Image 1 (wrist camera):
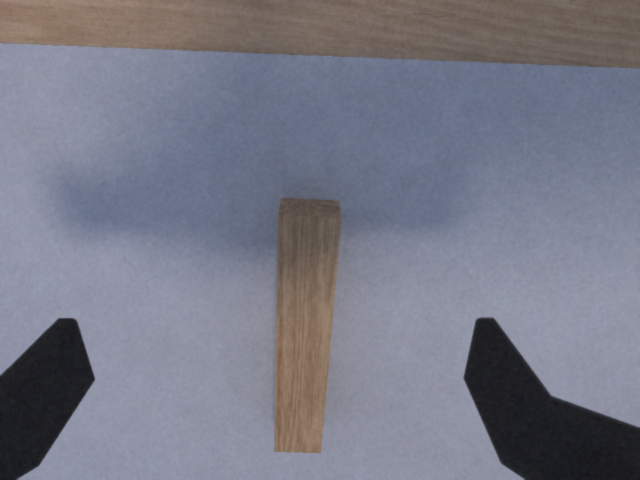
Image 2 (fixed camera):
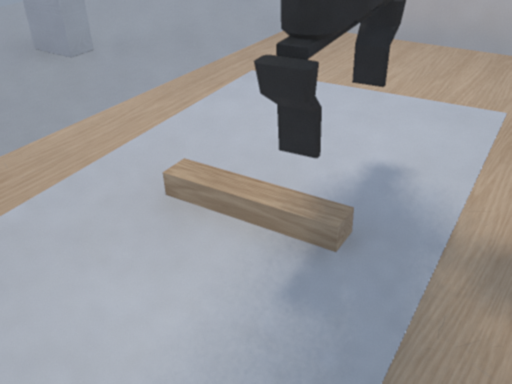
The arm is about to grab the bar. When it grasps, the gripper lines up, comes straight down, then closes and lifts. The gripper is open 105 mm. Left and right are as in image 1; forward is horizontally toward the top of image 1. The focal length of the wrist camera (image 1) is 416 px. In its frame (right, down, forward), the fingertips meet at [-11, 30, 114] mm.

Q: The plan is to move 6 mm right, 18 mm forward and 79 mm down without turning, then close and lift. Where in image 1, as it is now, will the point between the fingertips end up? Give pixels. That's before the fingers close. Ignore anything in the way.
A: [306, 190]

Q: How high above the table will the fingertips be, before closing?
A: 7 mm

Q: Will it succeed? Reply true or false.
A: true

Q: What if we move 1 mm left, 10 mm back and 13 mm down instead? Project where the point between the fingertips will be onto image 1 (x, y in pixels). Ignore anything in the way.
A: [280, 346]

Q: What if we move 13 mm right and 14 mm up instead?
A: [328, 389]

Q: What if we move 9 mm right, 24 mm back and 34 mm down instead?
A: [313, 338]

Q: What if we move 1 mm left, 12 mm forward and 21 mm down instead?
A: [280, 272]

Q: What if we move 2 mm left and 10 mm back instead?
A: [271, 377]

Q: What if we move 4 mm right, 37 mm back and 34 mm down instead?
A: [300, 364]
